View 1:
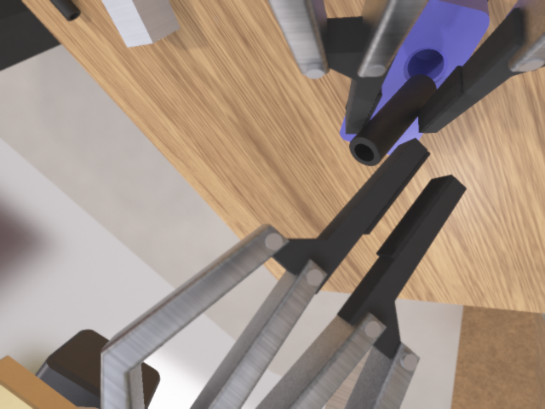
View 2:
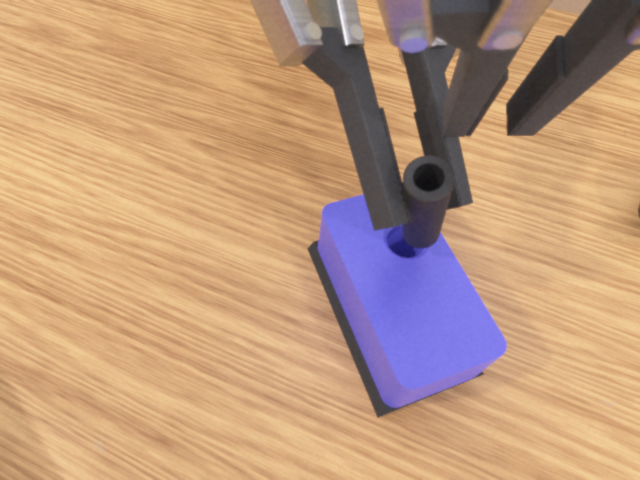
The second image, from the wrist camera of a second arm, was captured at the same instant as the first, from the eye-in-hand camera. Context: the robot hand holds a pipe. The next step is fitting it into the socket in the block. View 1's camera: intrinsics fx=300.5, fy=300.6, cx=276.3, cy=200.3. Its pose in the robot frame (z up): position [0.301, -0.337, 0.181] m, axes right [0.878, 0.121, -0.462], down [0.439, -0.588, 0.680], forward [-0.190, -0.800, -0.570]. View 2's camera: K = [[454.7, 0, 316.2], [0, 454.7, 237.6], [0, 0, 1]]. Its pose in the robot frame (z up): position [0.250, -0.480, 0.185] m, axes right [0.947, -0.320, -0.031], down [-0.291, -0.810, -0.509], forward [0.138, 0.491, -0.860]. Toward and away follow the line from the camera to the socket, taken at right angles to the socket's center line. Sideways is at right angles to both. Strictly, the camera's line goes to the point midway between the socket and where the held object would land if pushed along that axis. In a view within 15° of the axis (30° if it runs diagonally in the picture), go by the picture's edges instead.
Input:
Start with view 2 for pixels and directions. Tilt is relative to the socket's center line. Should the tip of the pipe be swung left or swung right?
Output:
It should be swung left.

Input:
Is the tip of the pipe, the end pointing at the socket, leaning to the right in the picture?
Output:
Yes

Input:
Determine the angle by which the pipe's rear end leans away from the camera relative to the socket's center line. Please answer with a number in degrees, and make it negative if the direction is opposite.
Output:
-20

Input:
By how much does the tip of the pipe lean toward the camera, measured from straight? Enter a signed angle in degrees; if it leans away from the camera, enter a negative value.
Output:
-20°

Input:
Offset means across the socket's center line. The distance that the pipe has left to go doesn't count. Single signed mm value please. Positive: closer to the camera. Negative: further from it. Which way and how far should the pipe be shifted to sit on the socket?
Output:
-2

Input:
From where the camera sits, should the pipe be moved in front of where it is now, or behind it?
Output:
behind
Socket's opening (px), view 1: [425, 67]
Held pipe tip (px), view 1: [420, 89]
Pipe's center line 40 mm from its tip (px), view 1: [373, 141]
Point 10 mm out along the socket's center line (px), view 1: [423, 78]
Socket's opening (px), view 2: [406, 239]
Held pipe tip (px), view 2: [420, 230]
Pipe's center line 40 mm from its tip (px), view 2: [427, 187]
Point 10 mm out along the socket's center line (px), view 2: [412, 224]
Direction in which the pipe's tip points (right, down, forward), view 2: [0.17, 0.29, 0.94]
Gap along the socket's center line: 12 mm
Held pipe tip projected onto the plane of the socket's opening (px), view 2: [413, 246]
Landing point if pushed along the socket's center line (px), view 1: [422, 76]

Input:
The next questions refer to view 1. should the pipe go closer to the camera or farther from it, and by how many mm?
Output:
closer to the camera, 4 mm

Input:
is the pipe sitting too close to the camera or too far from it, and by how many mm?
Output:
too far from the camera, 4 mm
